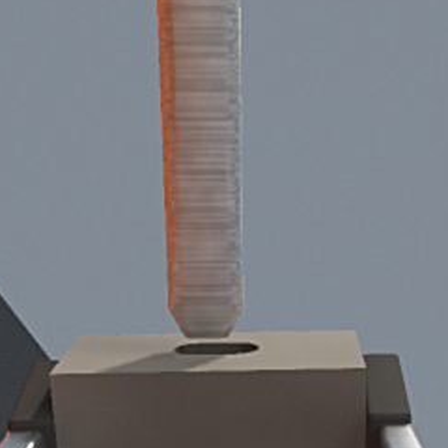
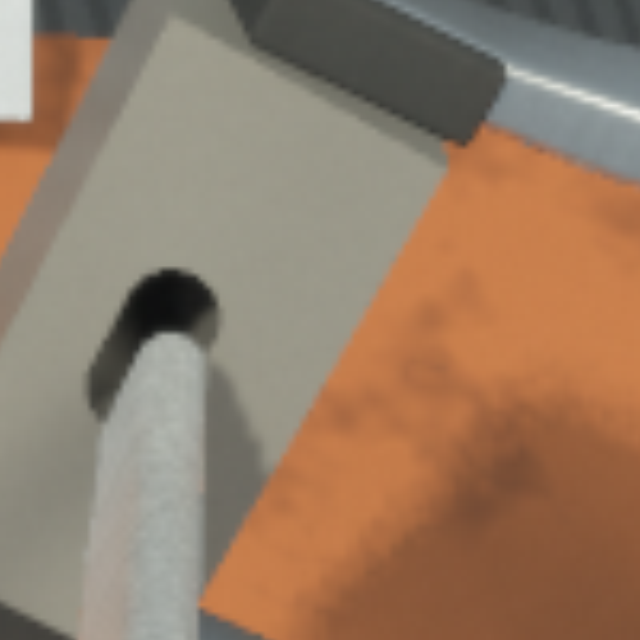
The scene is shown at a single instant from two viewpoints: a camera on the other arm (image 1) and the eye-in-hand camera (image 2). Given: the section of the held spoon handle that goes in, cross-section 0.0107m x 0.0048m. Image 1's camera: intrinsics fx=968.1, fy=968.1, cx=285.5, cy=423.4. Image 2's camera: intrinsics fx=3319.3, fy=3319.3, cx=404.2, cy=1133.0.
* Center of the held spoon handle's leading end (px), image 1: [206, 335]
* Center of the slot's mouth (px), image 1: [216, 348]
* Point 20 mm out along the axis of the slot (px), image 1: [210, 209]
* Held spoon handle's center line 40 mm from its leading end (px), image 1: [199, 37]
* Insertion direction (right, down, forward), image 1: [0.02, 0.94, 0.34]
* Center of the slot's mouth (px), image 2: [152, 353]
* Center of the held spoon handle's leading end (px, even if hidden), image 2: [154, 385]
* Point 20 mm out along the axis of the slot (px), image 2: [137, 463]
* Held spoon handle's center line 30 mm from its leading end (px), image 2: [142, 555]
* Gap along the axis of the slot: 2.1 mm
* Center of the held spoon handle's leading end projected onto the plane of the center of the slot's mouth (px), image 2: [155, 374]
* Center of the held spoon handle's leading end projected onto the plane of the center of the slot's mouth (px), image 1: [207, 350]
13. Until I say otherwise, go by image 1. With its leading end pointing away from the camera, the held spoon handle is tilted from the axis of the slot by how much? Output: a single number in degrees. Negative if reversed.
1.0
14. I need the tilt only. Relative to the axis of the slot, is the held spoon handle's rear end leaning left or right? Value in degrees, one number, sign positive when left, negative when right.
-1.3
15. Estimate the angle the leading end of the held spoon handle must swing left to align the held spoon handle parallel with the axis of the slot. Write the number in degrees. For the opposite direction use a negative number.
-1.3
